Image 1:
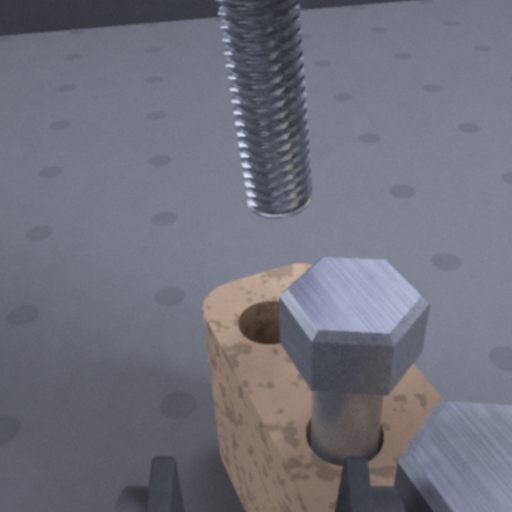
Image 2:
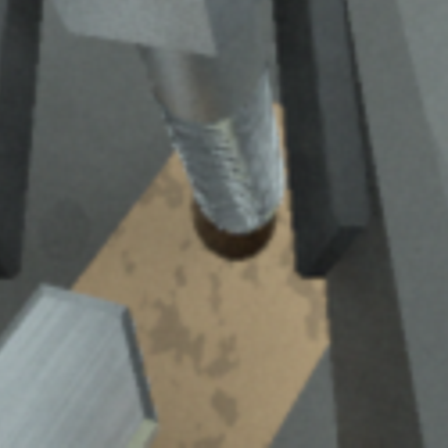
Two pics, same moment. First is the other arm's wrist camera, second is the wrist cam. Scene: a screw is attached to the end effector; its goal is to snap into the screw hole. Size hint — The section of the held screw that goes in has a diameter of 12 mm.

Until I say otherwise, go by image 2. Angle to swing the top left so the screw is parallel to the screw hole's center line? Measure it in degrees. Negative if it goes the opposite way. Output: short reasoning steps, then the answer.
Lower end at (238, 178)
50 mm back along its center line: (194, 19)
If it were straight, that would be at (248, 35)
The difference has a component of 52.9 px left
At about 11.05 px/mm, that's 52.9 / 11.05 = 4.8 mm
Its top leans asin(4.8 / 50) = 6° that way, so its lower end points right
Final answer: -6

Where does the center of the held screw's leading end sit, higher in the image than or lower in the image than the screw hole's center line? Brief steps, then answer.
Lower end at (238, 178), screw hole at (234, 208)
Gap along the axis ≈ 30.2 mm
Pushed straight in, it lands at (234, 230)
Its miss has a component of 22.0 px down in the image
Scale that way ≈ 7.84 px/mm
Offset = 22.0 / 7.84 = 2.8 mm
Final answer: lower

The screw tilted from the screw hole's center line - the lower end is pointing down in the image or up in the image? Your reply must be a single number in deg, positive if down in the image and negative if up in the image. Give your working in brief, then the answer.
Lower end at (238, 178)
50 mm back along its center line: (194, 19)
If it were straight, that would be at (248, 35)
The difference has a component of 18.2 px up in the image
At about 11.56 px/mm, that's 18.2 / 11.56 = 1.6 mm
Its top leans asin(1.6 / 50) = 2° that way, so its lower end points down in the image
Final answer: 2

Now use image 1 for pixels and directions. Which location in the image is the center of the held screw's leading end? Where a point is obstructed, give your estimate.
(279, 200)

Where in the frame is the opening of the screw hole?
(270, 321)

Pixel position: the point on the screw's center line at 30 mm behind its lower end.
(262, 34)

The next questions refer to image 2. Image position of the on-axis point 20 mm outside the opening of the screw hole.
(236, 174)

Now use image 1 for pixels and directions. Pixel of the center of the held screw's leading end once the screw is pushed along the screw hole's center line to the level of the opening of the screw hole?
(282, 325)

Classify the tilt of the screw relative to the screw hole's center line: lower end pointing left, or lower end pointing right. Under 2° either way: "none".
right

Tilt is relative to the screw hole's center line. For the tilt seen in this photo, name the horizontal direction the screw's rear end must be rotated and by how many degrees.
Right, 4°

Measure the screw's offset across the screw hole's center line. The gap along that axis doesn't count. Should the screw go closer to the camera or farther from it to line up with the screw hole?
Farther
